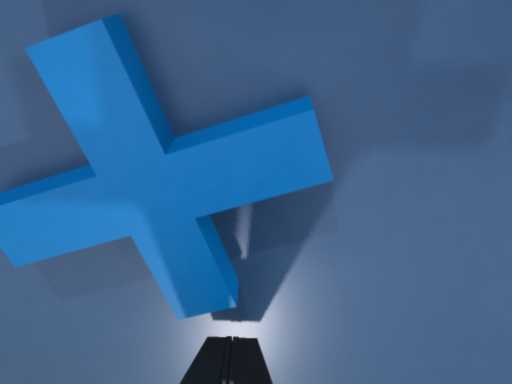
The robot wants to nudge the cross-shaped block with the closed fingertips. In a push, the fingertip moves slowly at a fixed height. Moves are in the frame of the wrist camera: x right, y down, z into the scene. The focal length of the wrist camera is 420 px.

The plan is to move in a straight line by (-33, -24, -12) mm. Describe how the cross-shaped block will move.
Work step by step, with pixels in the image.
The push goes from (232, 346) to (125, 282).
In the image, it goes mostly left.
The center of mass is at (152, 187).
The push's line passes below the center of mass.
Pushing left, below the center of mass, turns it clockwise.
Answer: It slides, and turns clockwise by about 20° (seen from above).
